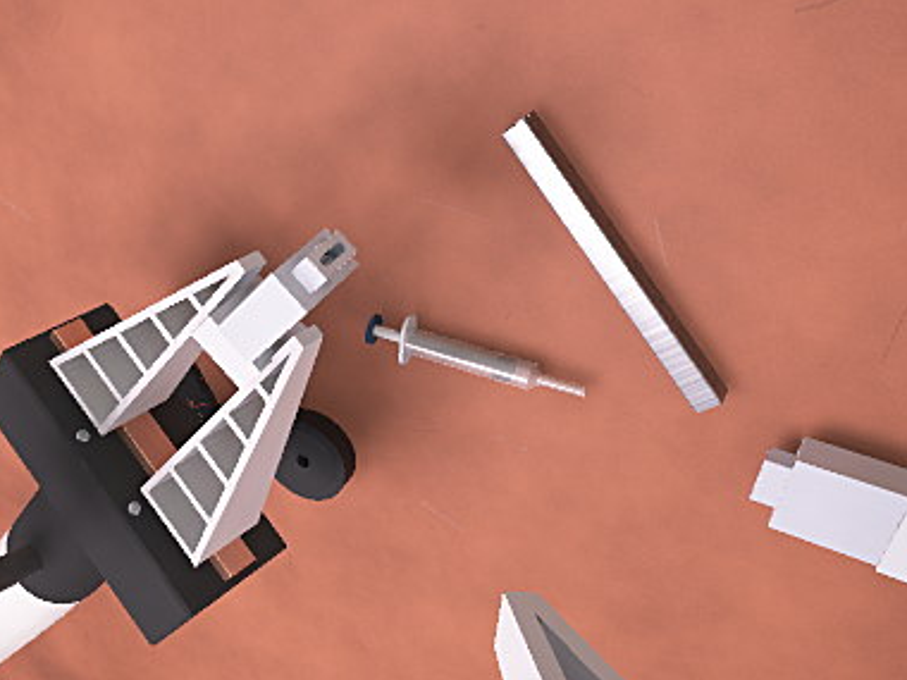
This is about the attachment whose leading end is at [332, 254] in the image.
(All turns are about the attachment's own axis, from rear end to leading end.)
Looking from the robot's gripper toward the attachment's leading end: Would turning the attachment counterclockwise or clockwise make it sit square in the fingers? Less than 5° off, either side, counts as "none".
Counterclockwise
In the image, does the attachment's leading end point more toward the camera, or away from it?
Toward
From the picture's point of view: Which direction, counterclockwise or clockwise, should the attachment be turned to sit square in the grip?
Clockwise
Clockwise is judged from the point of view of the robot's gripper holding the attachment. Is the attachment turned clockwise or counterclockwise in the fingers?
Clockwise
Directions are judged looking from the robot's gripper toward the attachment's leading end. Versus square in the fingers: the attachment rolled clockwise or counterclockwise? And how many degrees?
10° clockwise
